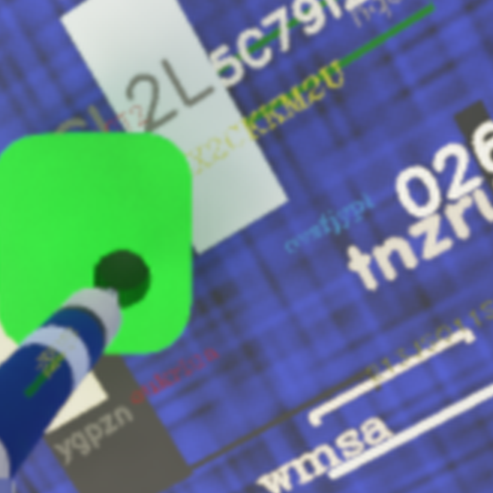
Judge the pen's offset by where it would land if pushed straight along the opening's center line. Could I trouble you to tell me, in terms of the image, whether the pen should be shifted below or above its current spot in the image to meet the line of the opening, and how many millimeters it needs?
Above, 2 mm

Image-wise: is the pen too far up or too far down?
Too far down

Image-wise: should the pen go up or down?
Up

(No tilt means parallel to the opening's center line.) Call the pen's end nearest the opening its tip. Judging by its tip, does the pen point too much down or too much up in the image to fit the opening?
up

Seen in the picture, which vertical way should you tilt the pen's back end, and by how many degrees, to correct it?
Up, 2°

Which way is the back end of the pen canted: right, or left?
It's canted left.

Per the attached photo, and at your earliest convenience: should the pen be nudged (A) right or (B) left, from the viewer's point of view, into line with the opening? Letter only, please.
A

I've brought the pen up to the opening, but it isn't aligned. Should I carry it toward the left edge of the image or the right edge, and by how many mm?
The right edge, 1 mm

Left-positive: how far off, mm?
1 mm
